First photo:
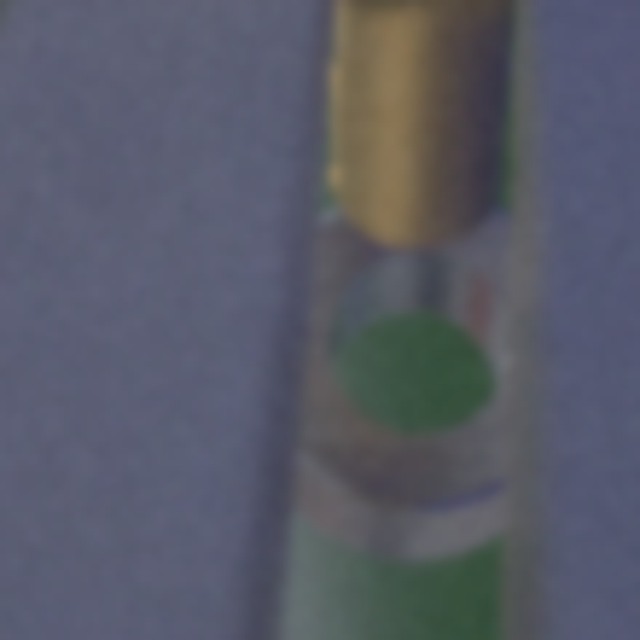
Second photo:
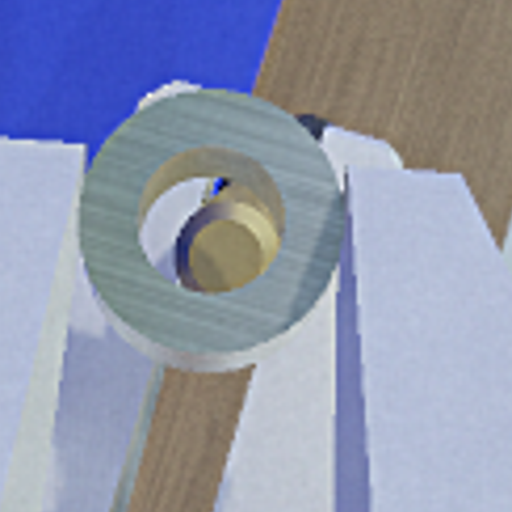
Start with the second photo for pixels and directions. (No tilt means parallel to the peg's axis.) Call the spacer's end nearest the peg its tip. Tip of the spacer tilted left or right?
Left
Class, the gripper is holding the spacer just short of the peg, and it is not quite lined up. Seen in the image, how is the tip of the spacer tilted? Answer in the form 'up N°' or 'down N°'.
down 17°
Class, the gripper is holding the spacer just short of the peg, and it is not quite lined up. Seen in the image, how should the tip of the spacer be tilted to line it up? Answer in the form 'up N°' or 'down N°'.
up 17°
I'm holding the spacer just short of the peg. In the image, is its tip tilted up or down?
Down
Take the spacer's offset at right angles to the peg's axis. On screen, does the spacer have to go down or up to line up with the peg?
Down
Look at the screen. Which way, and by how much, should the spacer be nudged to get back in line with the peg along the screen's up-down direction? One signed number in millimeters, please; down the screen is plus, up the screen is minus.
+2 mm
